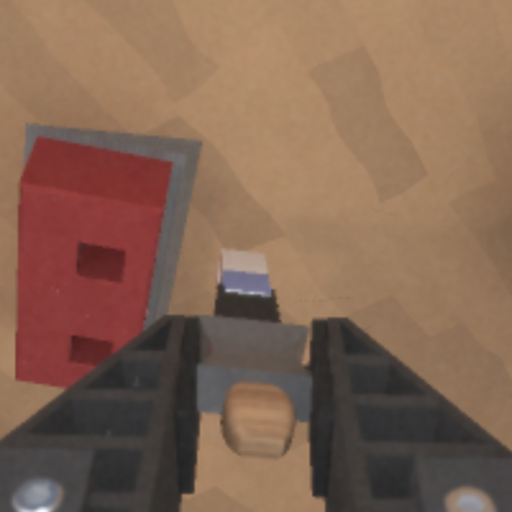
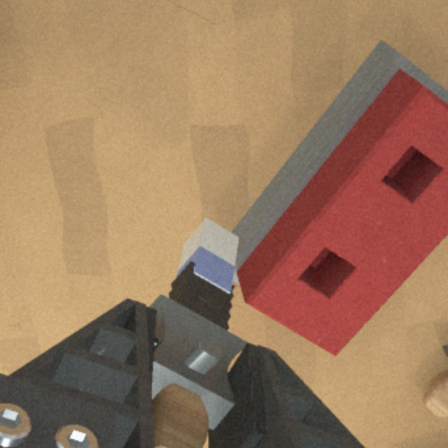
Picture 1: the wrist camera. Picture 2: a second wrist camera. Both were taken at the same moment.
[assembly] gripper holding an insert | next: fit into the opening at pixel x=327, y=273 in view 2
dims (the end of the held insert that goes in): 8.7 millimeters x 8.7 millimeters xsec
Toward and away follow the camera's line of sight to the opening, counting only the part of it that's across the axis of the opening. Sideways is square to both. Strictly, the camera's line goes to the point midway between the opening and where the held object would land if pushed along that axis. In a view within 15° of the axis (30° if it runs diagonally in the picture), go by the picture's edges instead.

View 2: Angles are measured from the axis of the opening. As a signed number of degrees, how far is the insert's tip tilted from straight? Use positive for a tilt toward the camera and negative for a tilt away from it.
+8°

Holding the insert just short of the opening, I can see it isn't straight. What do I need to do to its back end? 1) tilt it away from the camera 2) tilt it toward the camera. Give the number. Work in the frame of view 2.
2

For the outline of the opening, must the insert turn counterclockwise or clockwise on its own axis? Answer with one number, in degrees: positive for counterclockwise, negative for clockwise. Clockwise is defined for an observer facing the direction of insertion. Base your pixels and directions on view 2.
-3

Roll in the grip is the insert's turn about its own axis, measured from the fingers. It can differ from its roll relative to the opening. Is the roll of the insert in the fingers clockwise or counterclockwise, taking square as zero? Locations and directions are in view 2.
Clockwise

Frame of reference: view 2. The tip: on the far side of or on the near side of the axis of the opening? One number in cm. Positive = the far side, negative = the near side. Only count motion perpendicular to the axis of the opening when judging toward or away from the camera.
-1.98

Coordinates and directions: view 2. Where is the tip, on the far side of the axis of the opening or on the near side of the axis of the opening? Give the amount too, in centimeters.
Near side, 1.98 cm

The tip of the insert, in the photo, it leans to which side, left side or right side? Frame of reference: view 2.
right

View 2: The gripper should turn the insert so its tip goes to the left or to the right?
So the tip goes to the left.
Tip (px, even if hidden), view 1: [239, 269]
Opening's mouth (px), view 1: [100, 264]
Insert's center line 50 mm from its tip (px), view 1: [257, 412]
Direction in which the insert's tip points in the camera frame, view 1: [-0.05, -0.45, 0.89]
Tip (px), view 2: [211, 239]
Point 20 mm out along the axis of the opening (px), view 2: [350, 317]
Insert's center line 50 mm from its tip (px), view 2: [177, 416]
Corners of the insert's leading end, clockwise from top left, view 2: [206, 217], [237, 236], [216, 259], [186, 241]
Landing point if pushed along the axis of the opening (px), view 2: [211, 235]
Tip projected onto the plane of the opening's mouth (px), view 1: [240, 263]
